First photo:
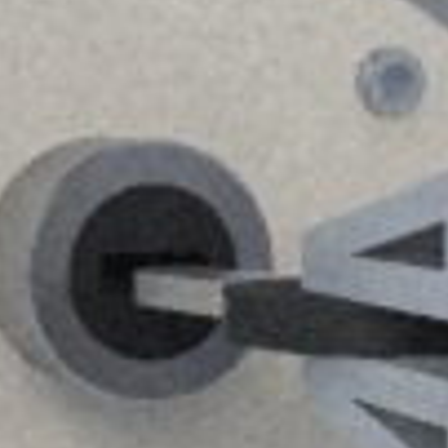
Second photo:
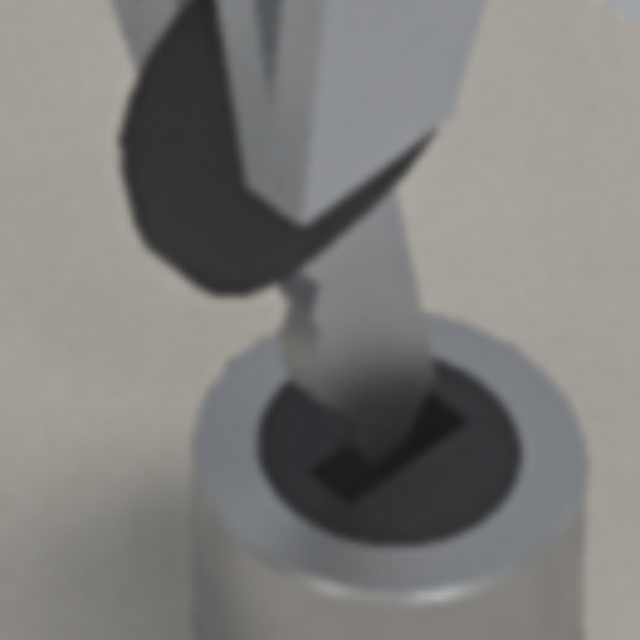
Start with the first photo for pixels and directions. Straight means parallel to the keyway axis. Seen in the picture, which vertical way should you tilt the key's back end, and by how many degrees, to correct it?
Down, 2°

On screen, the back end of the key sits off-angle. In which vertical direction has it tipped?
Up

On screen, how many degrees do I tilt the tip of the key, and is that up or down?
2°, up

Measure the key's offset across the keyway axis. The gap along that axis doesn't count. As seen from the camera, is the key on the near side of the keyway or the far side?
far

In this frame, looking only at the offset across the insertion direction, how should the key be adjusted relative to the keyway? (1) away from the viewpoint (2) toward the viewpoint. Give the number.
2

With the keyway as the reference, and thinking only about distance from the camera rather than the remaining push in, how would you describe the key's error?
Further from the camera than the target

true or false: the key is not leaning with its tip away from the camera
true
